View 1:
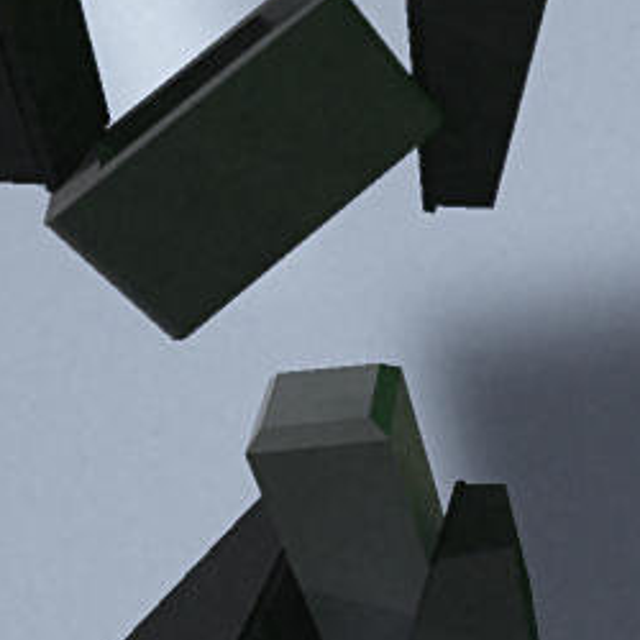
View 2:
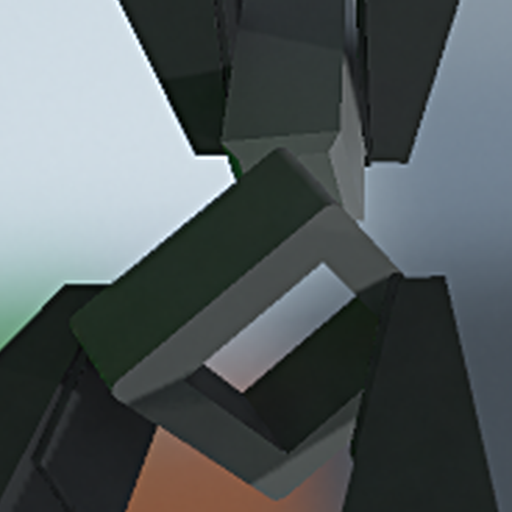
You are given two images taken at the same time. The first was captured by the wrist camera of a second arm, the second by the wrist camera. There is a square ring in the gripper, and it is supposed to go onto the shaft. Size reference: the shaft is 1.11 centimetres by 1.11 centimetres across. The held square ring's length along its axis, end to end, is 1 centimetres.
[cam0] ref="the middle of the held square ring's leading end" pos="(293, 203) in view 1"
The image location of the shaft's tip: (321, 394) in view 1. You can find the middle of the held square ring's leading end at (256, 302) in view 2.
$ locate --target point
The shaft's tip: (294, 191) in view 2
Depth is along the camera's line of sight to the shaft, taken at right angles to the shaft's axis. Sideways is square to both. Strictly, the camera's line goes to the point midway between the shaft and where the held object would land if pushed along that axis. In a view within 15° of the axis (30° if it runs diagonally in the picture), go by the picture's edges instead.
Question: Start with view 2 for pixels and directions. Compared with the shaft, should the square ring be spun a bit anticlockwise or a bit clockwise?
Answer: clockwise
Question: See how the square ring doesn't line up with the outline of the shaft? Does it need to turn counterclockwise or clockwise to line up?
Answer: clockwise
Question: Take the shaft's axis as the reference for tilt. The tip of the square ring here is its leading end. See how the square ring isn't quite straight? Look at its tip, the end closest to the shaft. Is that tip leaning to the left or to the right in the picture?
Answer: Left
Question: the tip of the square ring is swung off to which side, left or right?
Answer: left
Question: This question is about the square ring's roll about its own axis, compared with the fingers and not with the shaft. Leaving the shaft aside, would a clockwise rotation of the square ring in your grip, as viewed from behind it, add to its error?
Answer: No
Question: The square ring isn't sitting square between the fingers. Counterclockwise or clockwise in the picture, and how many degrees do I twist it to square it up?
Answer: Clockwise, 19.8°
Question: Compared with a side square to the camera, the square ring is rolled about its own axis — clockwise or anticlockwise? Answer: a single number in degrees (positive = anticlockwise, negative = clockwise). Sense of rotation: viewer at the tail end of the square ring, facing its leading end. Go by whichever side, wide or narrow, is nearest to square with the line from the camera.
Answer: 8.4
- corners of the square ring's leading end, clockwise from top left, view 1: (164, 270), (384, 88), (449, 121), (177, 347)
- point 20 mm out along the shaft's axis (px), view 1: (236, 149)
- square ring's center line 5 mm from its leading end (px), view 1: (238, 144)
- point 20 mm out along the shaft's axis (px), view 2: (284, 331)
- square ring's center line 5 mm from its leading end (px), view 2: (280, 333)
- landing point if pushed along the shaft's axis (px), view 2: (266, 192)
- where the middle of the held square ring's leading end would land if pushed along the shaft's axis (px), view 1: (354, 392)
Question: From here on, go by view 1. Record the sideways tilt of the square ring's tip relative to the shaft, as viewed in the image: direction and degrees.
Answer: Right, 26.5°
